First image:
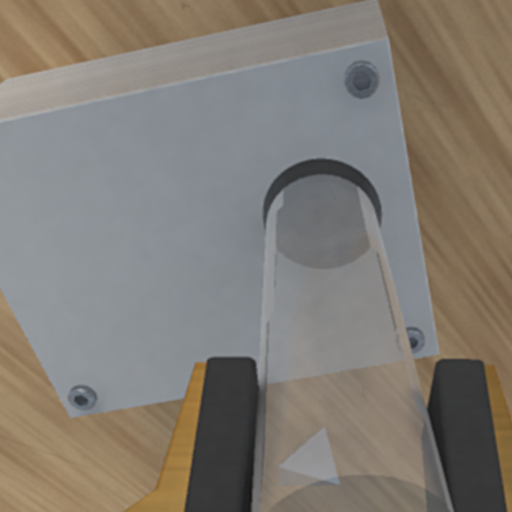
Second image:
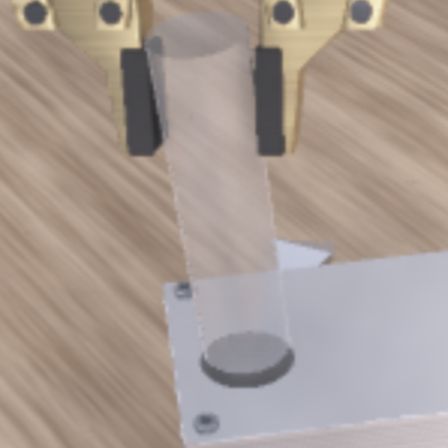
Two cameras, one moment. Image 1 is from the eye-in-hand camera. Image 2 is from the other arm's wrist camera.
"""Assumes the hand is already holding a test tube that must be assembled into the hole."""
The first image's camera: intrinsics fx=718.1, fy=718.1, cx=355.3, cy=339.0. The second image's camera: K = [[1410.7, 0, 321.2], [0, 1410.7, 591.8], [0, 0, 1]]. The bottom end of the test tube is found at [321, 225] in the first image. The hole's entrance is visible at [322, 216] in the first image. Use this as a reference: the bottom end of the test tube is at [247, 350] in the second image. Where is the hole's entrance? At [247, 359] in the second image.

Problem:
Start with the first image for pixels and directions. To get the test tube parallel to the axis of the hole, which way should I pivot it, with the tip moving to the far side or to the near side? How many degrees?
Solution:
0°
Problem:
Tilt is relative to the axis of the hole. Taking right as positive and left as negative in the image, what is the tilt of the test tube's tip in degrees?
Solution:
-4°
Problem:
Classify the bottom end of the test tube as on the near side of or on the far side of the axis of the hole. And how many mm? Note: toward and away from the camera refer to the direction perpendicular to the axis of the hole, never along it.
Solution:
1 mm to the far side
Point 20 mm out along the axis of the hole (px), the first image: [320, 266]
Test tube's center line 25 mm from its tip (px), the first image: [328, 292]
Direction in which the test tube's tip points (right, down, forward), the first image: [-0.08, -0.55, 0.83]
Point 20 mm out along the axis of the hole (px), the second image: [240, 286]
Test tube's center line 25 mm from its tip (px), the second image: [232, 258]
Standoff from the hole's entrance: 2 mm
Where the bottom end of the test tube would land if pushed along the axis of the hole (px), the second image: [248, 356]
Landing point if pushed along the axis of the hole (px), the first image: [322, 221]
